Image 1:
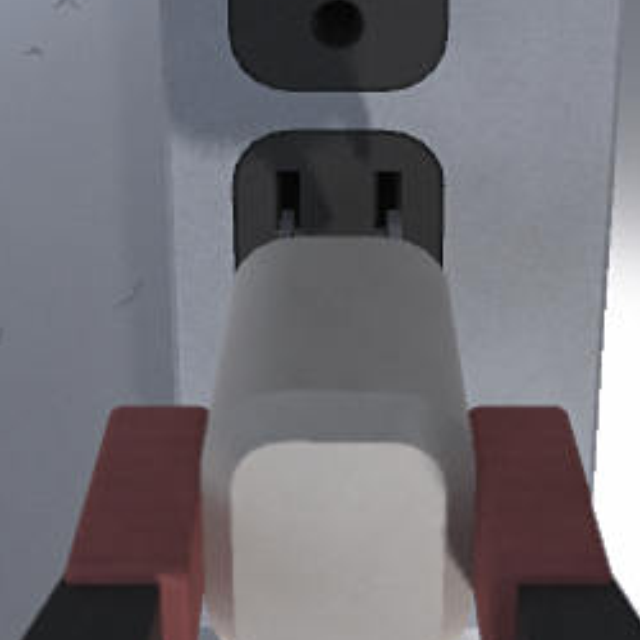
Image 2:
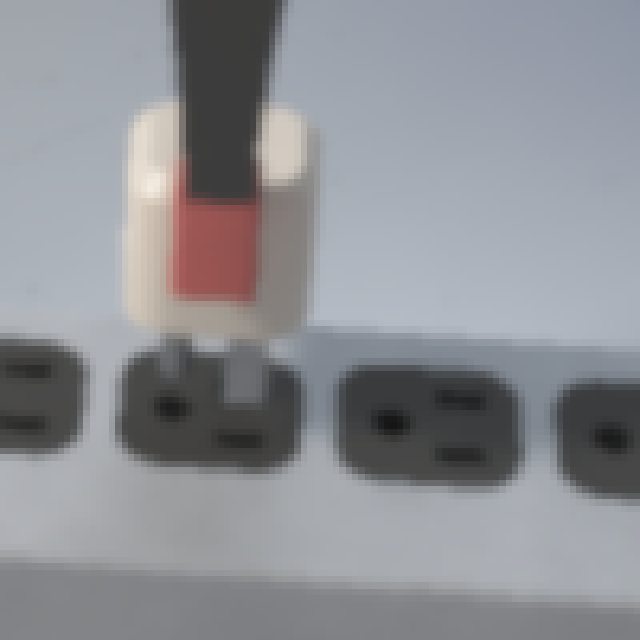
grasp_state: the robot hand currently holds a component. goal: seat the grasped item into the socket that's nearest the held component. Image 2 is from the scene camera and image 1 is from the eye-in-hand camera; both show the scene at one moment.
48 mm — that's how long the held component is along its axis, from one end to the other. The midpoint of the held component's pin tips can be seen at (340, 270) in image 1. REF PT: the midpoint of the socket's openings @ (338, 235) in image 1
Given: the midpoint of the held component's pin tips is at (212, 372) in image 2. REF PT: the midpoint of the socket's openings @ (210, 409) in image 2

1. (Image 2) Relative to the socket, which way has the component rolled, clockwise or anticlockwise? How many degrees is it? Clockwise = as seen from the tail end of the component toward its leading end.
0 deg

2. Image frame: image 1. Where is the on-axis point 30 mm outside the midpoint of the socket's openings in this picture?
(336, 374)

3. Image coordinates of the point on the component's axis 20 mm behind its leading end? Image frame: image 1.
(339, 366)

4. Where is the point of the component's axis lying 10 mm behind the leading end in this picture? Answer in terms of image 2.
(215, 325)

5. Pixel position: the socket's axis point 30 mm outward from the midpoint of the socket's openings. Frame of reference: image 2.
(218, 270)

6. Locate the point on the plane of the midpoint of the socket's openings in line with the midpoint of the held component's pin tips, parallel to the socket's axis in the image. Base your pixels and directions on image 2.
(209, 410)

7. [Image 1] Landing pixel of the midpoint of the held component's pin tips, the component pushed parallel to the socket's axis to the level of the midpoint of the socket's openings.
(341, 236)
